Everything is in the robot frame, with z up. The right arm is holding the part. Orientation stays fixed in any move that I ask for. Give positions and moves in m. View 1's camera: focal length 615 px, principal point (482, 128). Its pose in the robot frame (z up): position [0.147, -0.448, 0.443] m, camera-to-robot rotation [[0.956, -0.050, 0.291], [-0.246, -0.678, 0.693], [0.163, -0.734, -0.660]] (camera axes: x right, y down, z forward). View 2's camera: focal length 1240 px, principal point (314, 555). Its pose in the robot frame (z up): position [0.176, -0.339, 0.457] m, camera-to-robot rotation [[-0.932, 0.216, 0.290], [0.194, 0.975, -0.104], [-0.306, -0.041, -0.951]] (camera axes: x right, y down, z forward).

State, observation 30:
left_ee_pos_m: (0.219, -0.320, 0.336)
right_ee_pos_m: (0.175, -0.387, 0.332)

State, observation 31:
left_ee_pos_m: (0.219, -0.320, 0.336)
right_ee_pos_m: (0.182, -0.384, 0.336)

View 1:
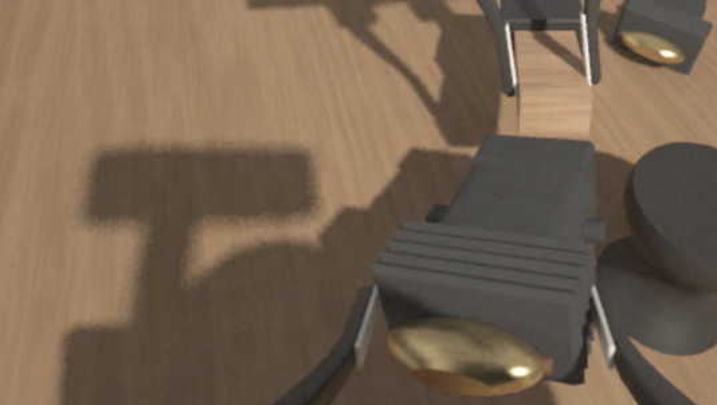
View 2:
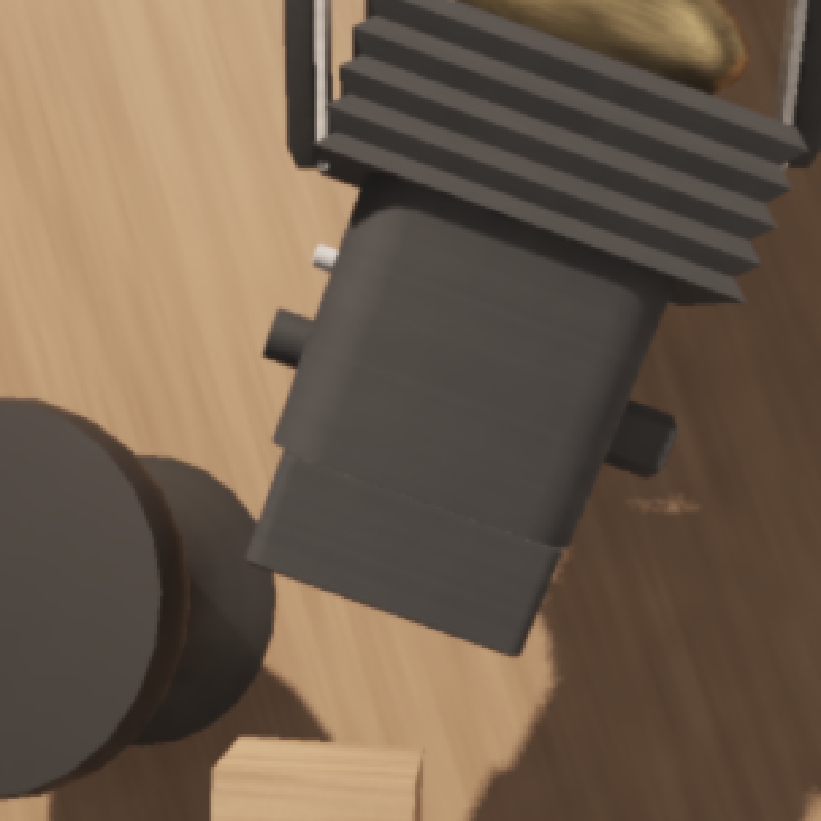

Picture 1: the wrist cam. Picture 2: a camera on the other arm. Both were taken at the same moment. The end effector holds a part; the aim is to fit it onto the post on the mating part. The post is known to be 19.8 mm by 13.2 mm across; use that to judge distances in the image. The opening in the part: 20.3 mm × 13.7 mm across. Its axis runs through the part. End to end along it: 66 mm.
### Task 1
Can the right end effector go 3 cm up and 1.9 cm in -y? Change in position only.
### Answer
(0.000, -0.019, 0.030)
